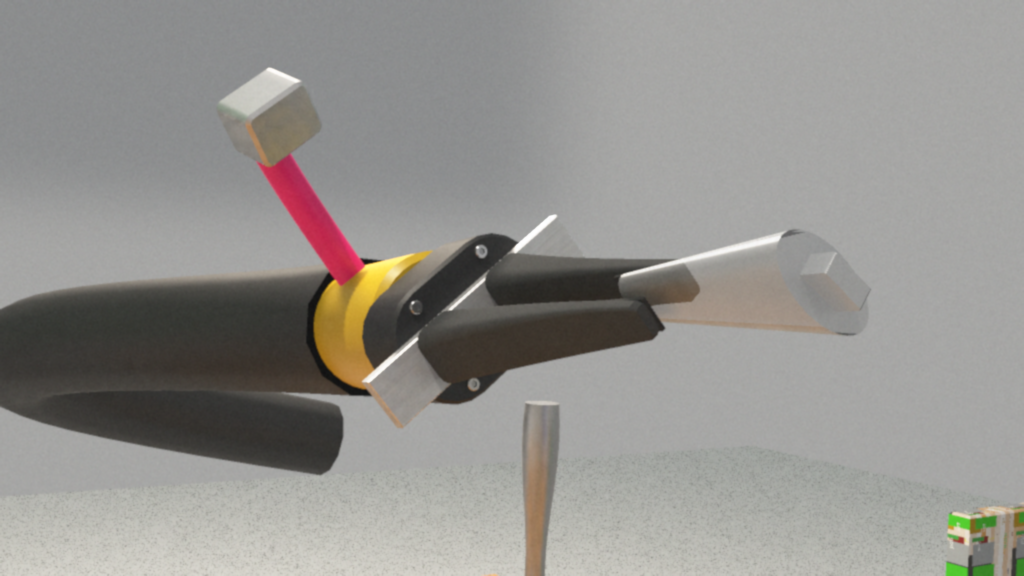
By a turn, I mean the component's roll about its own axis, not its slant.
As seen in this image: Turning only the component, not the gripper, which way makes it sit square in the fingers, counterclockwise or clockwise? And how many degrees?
15° clockwise

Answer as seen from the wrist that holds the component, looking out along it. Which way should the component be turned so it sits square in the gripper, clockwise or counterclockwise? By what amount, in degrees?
15° counterclockwise

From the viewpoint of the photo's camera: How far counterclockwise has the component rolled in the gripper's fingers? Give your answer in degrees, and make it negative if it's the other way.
15

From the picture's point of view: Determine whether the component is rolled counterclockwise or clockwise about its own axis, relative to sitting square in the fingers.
counterclockwise
